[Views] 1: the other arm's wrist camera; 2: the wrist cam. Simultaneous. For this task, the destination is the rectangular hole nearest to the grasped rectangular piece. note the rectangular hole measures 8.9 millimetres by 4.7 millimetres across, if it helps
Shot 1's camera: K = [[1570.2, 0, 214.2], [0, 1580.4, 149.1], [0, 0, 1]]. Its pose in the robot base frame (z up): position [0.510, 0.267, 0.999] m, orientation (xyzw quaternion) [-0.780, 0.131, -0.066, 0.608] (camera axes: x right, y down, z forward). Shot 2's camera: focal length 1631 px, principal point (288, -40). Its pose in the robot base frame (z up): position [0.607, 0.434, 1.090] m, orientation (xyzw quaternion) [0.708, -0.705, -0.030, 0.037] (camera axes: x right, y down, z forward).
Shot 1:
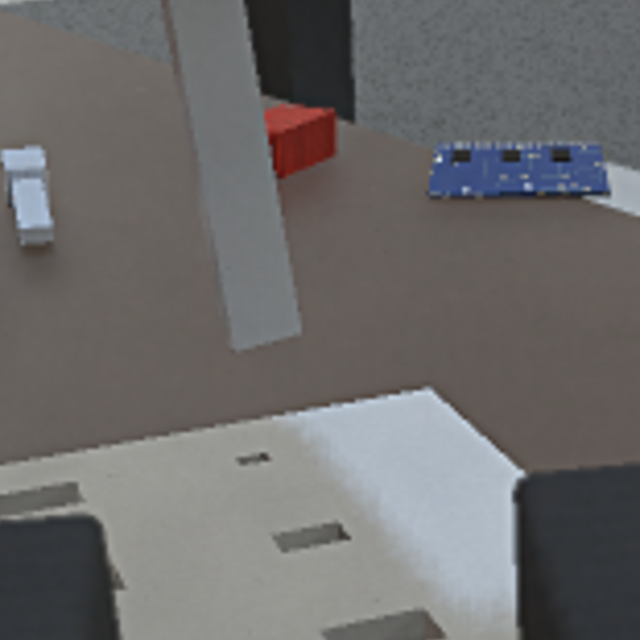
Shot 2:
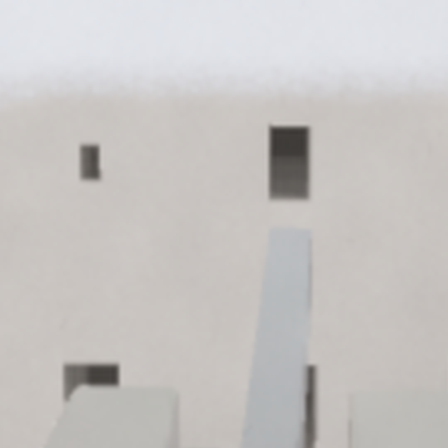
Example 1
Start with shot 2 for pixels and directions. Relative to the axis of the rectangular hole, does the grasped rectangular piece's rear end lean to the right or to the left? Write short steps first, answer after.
Tip at (290, 267)
30 mm back along its center line: (277, 410)
If it were straight, that would be at (294, 371)
The difference has a component of 17.2 px to the left
At about 12.23 px/mm, that's 17.2 / 12.23 = 1.4 mm
Its rear end leans asin(1.4 / 30) = 3° that way, so its tip points to the right
Final answer: left
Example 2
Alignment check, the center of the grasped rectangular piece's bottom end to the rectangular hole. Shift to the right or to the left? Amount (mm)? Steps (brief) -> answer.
Tip at (290, 267), rectangular hole at (289, 163)
Gap along the axis ≈ 26.6 mm
Pushed straight in, it lands at (288, 202)
Its miss has a component of 1.2 px to the left
Scale that way ≈ 8.62 px/mm
Offset = 1.2 / 8.62 = 0.1 mm
Final answer: right, 0.1 mm
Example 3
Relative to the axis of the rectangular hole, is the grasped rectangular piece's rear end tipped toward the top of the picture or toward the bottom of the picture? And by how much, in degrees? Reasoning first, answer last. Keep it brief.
Tip at (290, 267)
30 mm back along its center line: (277, 410)
If it were straight, that would be at (294, 371)
The difference has a component of 40.0 px toward the bottom of the picture
At about 11.87 px/mm, that's 40.0 / 11.87 = 3.4 mm
Its rear end leans asin(3.4 / 30) = 7° that way, so its tip points toward the top of the picture
Final answer: down, 7 degrees
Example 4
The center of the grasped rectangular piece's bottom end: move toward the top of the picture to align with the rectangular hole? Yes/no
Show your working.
Tip at (290, 267), rectangular hole at (289, 163)
Gap along the axis ≈ 26.6 mm
Pushed straight in, it lands at (288, 202)
Its miss has a component of 39.7 px toward the bottom of the picture
Scale that way ≈ 8.47 px/mm
Offset = 39.7 / 8.47 = 4.7 mm
Final answer: yes
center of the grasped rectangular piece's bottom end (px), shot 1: (263, 337)
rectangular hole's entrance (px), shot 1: (310, 537)
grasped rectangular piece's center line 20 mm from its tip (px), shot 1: (233, 174)
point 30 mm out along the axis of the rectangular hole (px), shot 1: (300, 304)
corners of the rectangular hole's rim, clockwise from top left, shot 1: (270, 535), (337, 521), (351, 538), (282, 552)
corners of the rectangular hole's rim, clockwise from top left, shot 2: (269, 125), (310, 125), (309, 200), (269, 200)
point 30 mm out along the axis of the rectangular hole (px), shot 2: (292, 230)
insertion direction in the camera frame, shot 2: [-0.01, -0.09, 1.00]
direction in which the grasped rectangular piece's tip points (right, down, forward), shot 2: [0.04, -0.21, 0.98]
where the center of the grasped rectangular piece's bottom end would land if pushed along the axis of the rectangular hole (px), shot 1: (274, 543)
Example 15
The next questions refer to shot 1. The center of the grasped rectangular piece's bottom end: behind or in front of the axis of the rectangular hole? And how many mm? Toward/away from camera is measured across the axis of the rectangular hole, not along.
in front, 1.3 mm
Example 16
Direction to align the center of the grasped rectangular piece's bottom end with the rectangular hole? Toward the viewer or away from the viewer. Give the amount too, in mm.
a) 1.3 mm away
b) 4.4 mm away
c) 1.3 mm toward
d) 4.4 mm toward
a
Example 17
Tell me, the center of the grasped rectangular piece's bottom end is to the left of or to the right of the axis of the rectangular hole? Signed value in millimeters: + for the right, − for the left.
-4.5
